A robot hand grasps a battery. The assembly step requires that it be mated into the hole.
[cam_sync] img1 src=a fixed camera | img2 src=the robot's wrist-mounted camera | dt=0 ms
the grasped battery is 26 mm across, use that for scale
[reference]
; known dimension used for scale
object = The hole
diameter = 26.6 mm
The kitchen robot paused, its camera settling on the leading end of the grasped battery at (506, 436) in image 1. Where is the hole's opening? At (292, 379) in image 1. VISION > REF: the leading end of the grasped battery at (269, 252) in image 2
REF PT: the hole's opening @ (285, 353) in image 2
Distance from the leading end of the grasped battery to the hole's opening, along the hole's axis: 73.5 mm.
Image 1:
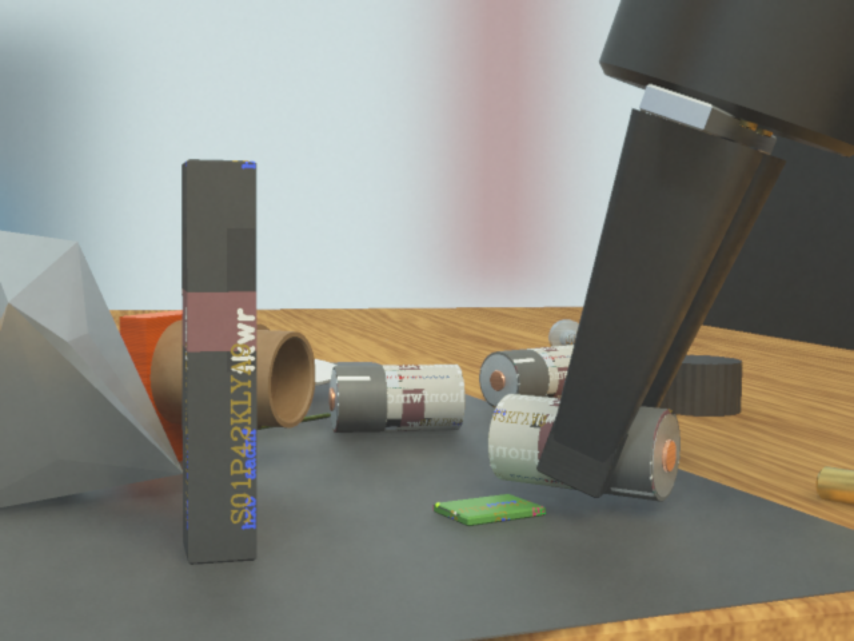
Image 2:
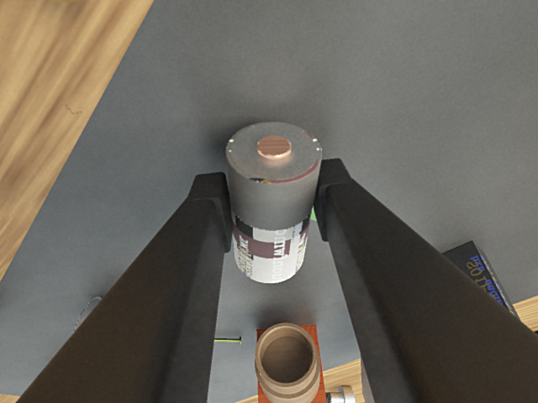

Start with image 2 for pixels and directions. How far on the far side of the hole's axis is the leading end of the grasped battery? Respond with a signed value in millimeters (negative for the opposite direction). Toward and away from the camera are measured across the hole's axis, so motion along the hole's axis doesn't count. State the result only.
12.9
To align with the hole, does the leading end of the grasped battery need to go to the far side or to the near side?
Near side
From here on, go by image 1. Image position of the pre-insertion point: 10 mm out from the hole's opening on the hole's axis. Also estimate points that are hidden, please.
(320, 381)
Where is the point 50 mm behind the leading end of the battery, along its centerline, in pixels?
(666, 455)
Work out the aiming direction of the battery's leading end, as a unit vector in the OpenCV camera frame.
[-0.87, -0.05, 0.50]
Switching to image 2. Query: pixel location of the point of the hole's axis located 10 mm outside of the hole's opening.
(284, 346)
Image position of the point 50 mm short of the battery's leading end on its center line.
(274, 149)
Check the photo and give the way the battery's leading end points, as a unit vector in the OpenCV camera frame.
[-0.03, 0.67, 0.74]
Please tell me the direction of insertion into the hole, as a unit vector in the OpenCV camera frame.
[0.10, 0.66, 0.75]
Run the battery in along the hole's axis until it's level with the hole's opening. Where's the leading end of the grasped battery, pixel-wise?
(282, 328)
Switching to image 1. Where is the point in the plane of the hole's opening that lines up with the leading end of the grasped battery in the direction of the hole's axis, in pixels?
(293, 418)
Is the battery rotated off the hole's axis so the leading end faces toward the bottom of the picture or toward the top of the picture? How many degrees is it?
Up, 1°
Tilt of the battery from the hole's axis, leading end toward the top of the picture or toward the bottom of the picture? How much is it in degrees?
Up, 1°
